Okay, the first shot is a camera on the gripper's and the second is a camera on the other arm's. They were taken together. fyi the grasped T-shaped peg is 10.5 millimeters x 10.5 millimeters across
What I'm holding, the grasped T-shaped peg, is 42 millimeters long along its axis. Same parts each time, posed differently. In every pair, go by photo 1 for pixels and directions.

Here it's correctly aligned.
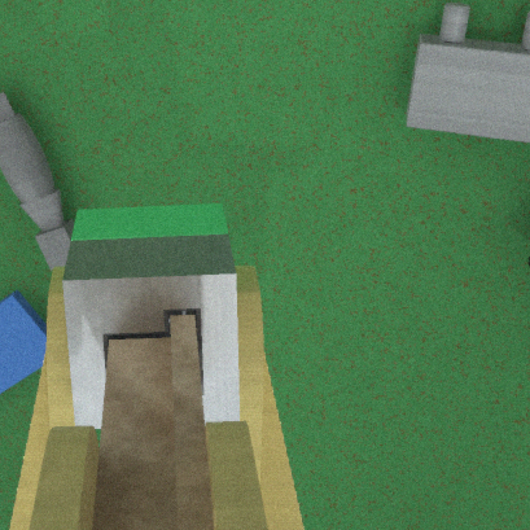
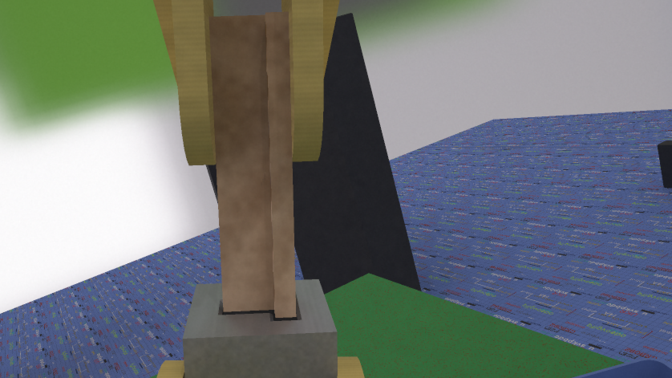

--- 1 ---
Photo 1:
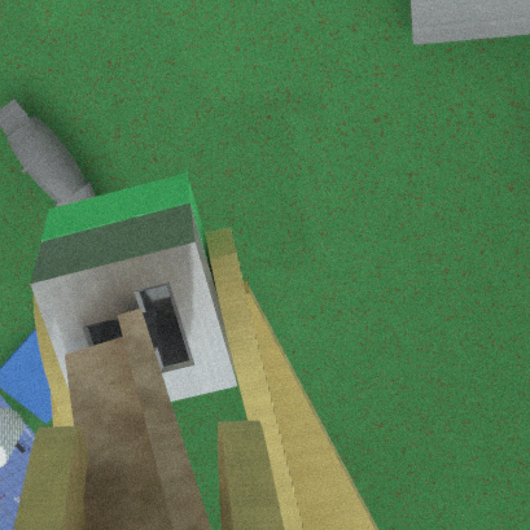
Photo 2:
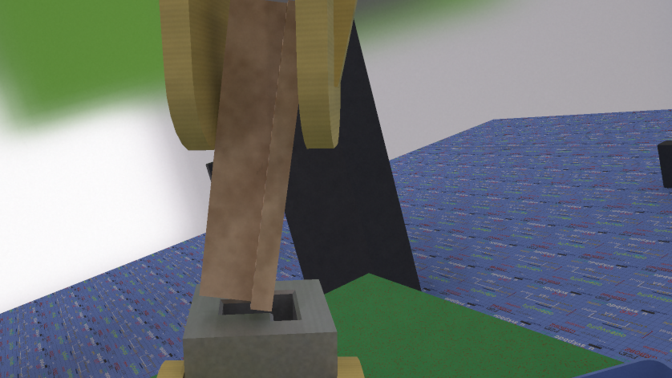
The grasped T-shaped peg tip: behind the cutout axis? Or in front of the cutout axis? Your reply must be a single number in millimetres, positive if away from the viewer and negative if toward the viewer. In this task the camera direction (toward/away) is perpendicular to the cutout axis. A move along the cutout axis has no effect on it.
1.8
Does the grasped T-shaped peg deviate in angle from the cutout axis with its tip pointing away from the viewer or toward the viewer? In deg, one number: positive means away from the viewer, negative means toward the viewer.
2.6
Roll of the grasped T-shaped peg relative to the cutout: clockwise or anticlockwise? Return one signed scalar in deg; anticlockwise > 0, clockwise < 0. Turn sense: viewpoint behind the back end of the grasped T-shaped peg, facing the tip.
-1.1
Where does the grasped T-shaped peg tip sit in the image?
(110, 357)
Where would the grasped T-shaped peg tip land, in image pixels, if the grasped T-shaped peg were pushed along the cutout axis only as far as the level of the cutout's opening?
(111, 347)
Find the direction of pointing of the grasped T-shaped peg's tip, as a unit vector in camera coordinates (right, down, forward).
[-0.11, -0.30, 0.95]

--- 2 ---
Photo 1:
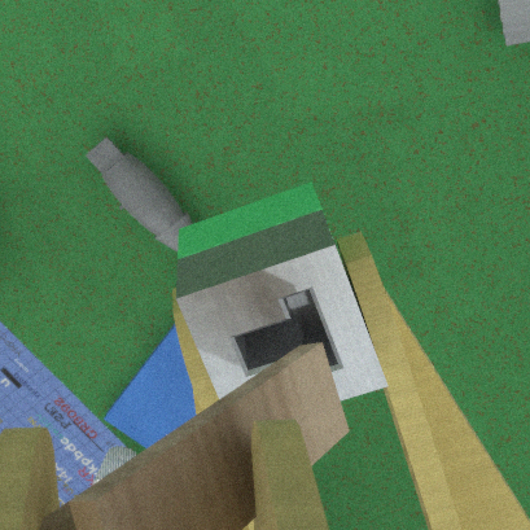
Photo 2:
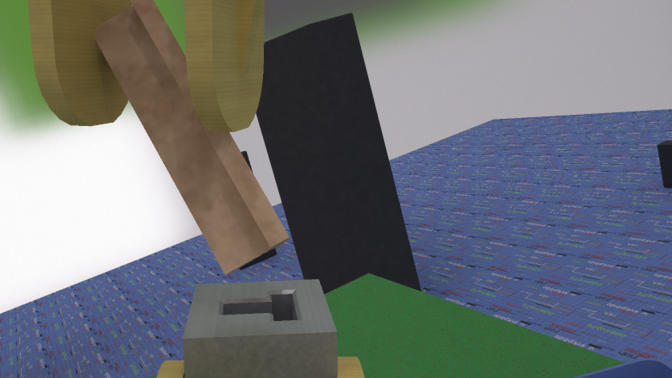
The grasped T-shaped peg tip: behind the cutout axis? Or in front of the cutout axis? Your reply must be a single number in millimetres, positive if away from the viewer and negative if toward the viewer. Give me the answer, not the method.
1.9
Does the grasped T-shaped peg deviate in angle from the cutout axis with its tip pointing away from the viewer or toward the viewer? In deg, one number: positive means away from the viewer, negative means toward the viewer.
14.3
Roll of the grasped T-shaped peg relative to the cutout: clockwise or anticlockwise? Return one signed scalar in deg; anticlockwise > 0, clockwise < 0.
1.0
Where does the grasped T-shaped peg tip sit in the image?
(296, 390)
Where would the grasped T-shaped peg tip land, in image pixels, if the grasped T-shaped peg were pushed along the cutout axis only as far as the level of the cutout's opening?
(289, 355)
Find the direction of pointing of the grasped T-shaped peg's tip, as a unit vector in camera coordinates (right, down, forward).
[0.61, -0.14, 0.78]

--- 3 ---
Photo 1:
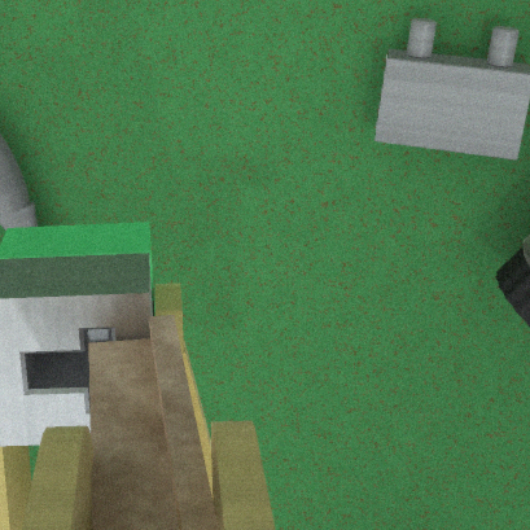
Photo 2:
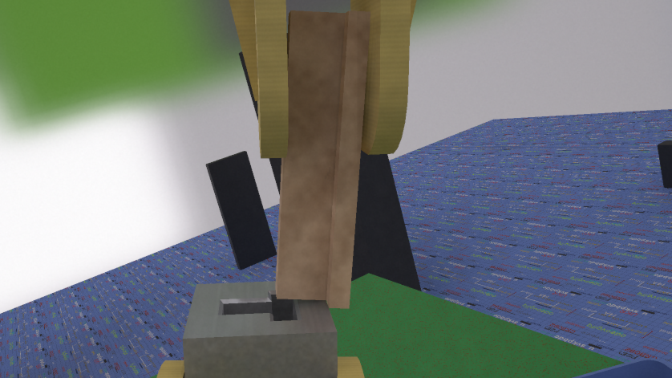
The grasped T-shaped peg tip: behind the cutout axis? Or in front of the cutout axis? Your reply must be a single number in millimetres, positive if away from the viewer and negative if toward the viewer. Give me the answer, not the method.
-3.4
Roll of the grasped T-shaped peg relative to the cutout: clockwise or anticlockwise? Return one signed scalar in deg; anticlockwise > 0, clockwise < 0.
0.0
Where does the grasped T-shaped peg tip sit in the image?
(132, 356)
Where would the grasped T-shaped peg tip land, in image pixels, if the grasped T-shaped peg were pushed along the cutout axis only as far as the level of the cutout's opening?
(133, 354)
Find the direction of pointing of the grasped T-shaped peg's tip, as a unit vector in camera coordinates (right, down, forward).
[-0.03, -0.30, 0.95]

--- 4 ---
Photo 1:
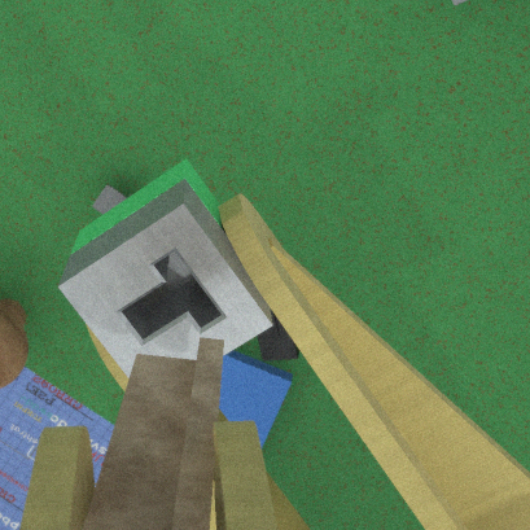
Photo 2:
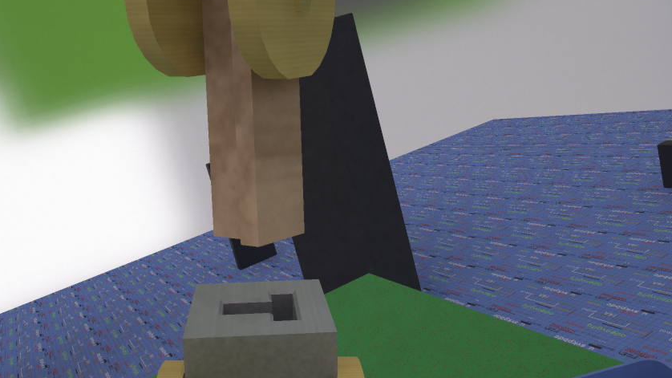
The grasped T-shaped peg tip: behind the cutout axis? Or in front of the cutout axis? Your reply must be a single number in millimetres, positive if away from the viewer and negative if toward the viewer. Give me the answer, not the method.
3.7
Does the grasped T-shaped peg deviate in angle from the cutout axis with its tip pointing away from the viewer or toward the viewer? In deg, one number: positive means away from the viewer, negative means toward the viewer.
3.5
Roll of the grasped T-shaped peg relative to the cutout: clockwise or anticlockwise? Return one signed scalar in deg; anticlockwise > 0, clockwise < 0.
-38.9
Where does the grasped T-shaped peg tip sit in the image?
(178, 375)
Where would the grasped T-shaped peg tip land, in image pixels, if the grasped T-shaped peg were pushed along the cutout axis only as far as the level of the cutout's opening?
(180, 333)
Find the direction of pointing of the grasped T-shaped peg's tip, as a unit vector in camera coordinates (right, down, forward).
[0.15, -0.19, 0.97]
